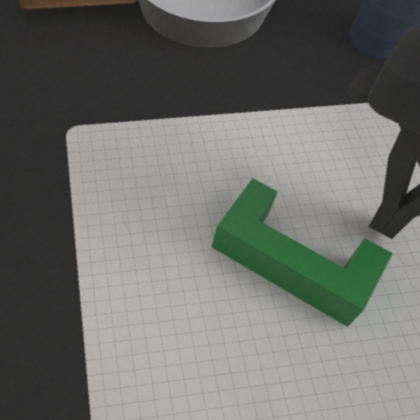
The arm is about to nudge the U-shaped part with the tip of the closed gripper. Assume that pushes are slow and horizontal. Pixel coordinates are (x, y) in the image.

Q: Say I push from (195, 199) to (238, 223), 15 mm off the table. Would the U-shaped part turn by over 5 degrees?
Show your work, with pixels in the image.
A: In the image, it goes mostly right.
The center of mass is at (294, 256).
The push's line passes through the center of mass.
Pushing right, through the center of mass, slides it with almost no turn.
Answer: No.
